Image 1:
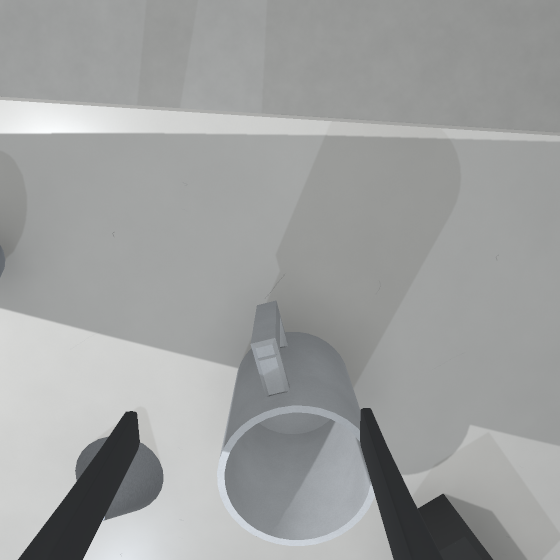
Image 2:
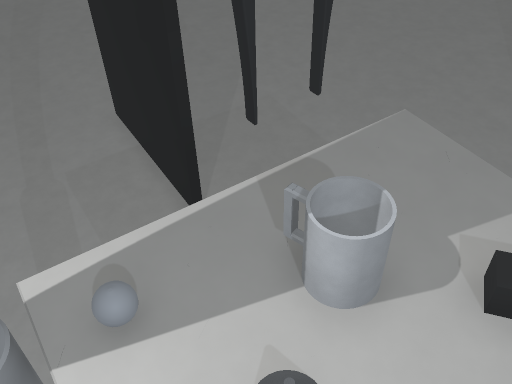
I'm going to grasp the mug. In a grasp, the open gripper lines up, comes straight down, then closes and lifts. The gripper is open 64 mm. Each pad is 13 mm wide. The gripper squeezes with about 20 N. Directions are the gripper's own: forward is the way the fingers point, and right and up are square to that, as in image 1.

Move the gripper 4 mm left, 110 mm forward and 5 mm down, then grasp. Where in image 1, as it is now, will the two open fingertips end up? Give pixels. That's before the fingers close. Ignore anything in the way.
(193, 320) and (316, 318)

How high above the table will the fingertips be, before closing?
56 mm

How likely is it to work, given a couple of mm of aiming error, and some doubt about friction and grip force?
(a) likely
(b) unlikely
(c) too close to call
c
